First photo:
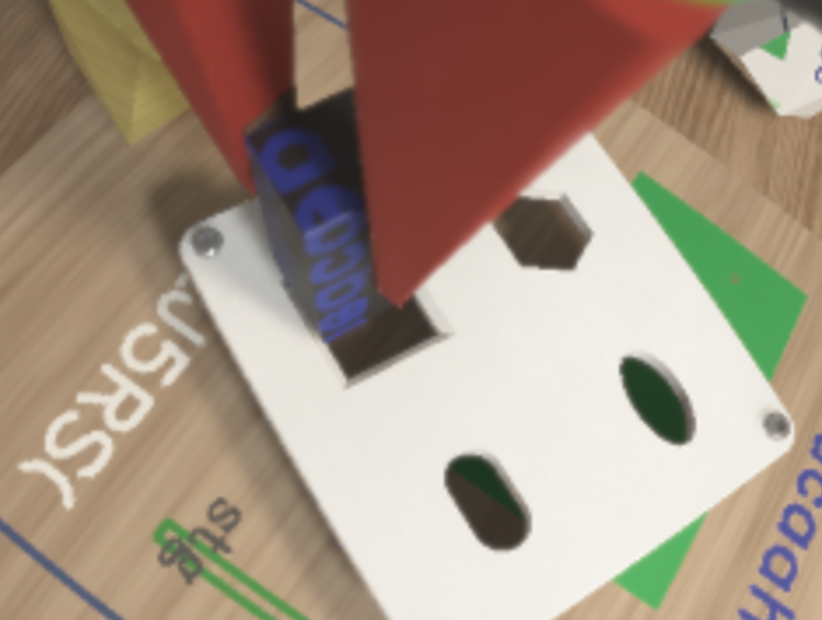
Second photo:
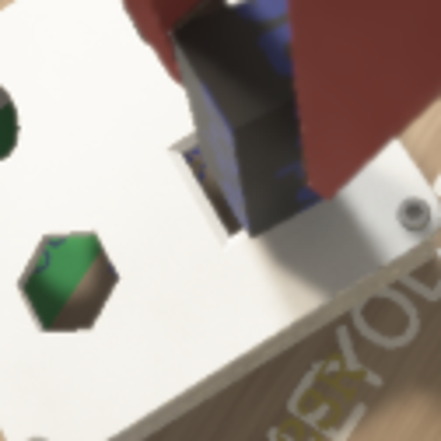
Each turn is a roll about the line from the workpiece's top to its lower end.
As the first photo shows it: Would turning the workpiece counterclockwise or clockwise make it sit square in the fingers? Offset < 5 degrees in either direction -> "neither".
Counterclockwise
